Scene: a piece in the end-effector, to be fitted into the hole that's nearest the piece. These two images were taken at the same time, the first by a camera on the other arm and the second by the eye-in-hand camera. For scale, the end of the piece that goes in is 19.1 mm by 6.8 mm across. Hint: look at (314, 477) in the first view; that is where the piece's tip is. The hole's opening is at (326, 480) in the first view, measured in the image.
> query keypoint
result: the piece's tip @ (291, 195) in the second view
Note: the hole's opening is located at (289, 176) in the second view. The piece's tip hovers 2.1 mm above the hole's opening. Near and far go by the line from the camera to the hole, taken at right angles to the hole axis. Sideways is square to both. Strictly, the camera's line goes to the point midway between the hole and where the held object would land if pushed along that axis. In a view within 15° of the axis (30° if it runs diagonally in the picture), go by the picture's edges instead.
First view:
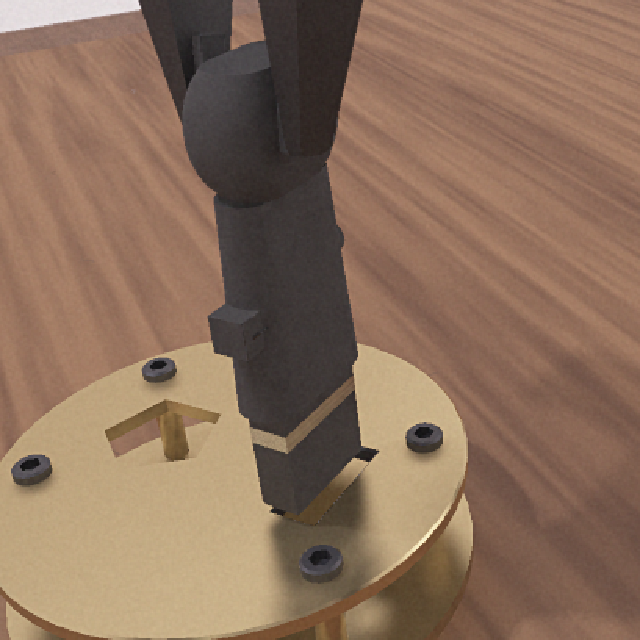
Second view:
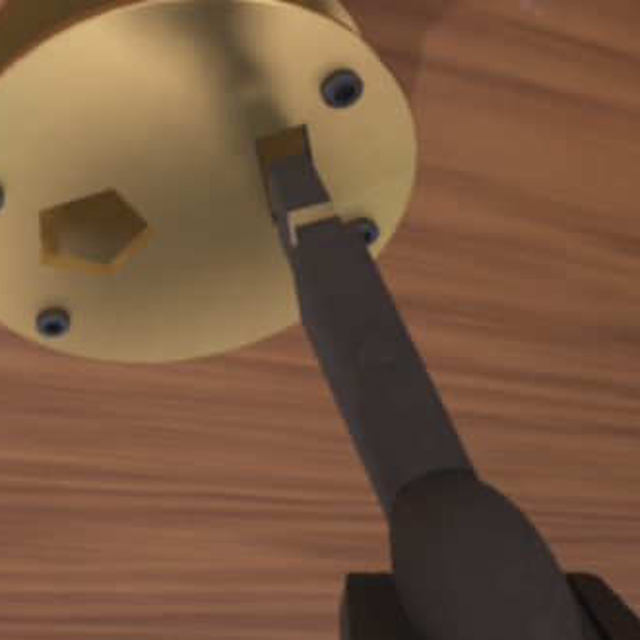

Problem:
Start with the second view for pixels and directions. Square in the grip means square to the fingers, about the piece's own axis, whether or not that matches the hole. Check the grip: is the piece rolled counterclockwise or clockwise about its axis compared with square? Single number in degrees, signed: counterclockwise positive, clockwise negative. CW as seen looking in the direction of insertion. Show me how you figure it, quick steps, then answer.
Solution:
Across its tip, its midline runs from (272, 200) to (309, 190)
Square in the fingers, that would run from (272, 197) to (309, 193)
So it's rolled about 14° counterclockwise
Answer: 14
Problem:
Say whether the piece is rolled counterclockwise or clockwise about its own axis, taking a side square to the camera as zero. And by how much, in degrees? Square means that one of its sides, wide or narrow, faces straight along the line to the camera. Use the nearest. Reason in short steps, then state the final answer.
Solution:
Across its tip, its midline runs from (272, 200) to (309, 190)
Square to the camera, that would run from (273, 202) to (308, 188)
So it's rolled about 11° clockwise
Answer: clockwise, 11°
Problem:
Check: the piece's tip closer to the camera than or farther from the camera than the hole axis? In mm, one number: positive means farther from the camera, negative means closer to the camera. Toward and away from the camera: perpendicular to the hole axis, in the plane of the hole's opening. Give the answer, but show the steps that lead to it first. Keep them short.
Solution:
The second view: tip at (291, 195), hole at (289, 176)
The first view: tip at (314, 477), hole at (326, 480)
Let g be the gap along the axis, d the offset away from the second view's camera, and s the offset to the right in the second view
s ≈ -1.0 mm
In the second view it looks 3.0 mm out along the axis: 0.7 g + 0.71 d = 3.0
In the first view it looks 0.8 mm out along the axis: 0.79 g - 0.54 d - 0.29 s = 0.8
Solving: g = 2.1 mm, d = 2.1 mm
Answer: 2.1
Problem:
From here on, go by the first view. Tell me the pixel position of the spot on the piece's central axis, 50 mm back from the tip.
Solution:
(275, 205)
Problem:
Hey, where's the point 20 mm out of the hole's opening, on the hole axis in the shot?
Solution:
(312, 381)
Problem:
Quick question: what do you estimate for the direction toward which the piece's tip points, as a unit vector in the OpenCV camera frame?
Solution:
[0.05, 0.88, 0.46]
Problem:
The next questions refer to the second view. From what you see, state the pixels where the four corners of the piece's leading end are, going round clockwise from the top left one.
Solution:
(266, 161), (304, 151), (314, 226), (279, 236)
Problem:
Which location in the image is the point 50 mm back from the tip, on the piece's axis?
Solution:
(420, 479)
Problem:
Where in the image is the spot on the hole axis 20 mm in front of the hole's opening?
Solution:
(329, 262)
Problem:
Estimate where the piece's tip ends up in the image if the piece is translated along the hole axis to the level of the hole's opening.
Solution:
(287, 187)
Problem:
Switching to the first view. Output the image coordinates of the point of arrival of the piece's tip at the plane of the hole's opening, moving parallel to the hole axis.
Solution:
(315, 487)
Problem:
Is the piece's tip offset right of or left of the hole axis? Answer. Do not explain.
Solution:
left
